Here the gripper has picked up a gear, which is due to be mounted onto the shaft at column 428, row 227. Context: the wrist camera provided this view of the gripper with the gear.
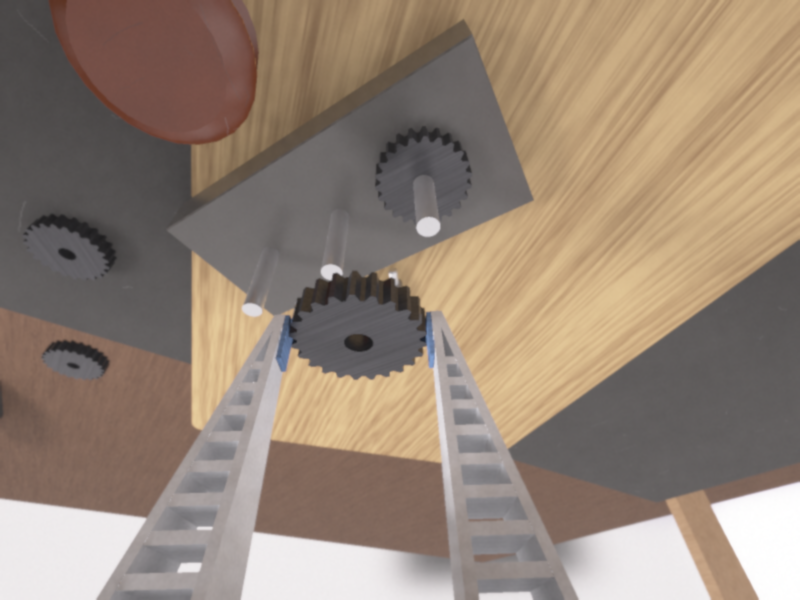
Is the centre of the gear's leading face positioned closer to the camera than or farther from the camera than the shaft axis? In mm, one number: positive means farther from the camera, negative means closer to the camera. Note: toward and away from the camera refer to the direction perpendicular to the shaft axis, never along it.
7.0
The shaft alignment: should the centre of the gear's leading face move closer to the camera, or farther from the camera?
Closer
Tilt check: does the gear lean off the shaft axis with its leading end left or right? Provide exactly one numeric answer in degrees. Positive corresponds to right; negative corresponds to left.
0
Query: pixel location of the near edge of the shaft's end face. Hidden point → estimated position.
[428, 217]
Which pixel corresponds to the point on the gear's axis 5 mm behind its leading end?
[359, 331]
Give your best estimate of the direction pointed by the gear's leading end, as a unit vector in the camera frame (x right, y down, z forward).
[-0.01, -0.72, 0.69]
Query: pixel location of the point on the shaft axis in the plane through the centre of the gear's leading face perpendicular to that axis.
[436, 301]
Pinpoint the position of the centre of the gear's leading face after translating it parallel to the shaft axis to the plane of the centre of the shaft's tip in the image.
[365, 244]
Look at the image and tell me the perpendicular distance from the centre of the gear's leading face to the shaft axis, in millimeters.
23.6 mm
